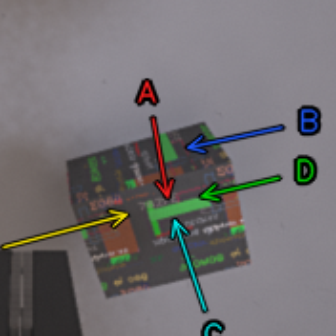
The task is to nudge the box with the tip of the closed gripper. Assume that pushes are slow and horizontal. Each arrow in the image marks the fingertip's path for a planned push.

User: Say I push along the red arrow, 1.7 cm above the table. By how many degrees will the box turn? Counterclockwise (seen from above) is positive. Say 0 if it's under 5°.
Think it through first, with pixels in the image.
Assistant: The push goes from (153, 118) to (167, 196).
In the image, it goes mostly down.
The center of mass is at (155, 210).
The push's line passes right of the center of mass.
Pushing down, right of the center of mass, turns it clockwise.
Answer: -21
